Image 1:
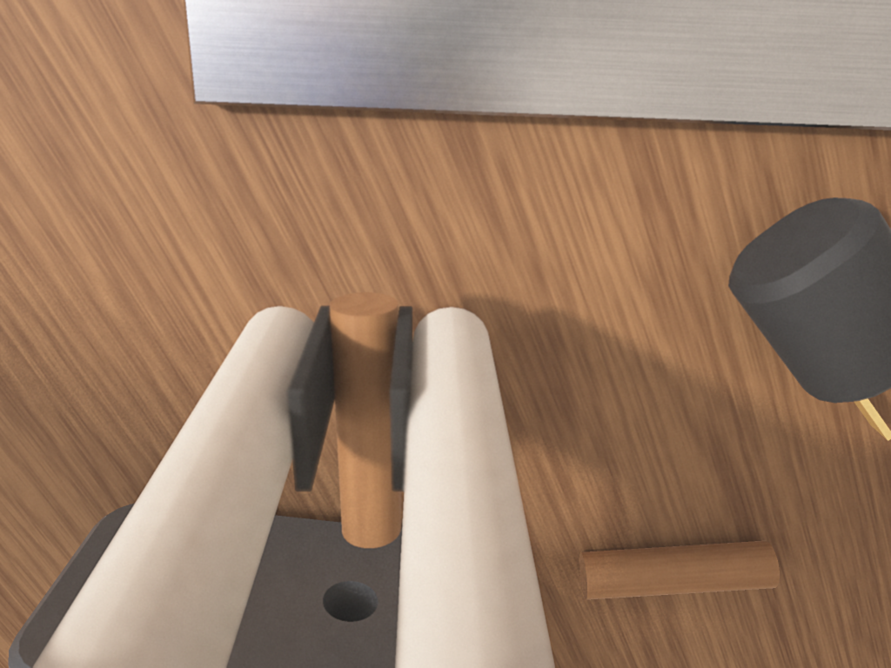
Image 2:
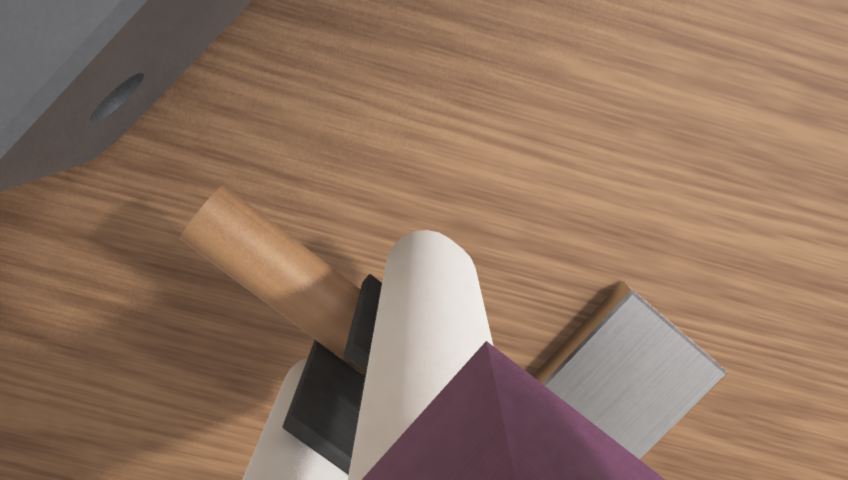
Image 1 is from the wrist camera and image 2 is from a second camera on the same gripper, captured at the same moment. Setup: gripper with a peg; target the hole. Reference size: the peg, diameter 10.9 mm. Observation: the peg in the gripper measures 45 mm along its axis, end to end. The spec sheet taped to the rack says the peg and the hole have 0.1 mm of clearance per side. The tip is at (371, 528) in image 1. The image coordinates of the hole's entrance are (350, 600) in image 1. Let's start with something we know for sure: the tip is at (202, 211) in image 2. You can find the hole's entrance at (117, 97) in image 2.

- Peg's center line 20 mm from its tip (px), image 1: (368, 435)
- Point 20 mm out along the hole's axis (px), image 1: (359, 520)
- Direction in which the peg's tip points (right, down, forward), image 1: [-0.02, 0.92, 0.40]
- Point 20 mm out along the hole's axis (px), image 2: (211, 189)
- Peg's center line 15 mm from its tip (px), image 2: (278, 269)
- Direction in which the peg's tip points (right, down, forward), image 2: [-0.77, -0.61, -0.16]
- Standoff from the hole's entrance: 21.6 mm
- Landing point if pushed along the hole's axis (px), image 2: (96, 111)
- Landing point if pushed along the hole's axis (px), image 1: (360, 616)

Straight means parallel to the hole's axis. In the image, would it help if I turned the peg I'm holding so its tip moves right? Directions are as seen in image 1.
No

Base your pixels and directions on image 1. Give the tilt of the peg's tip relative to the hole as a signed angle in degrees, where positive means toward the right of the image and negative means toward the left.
+7°

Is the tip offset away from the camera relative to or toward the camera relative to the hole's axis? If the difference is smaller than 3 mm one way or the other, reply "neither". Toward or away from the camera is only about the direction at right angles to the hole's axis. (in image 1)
Toward

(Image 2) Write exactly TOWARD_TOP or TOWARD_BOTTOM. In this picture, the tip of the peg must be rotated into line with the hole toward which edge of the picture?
TOWARD_TOP

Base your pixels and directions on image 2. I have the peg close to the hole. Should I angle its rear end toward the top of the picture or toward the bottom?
Bottom
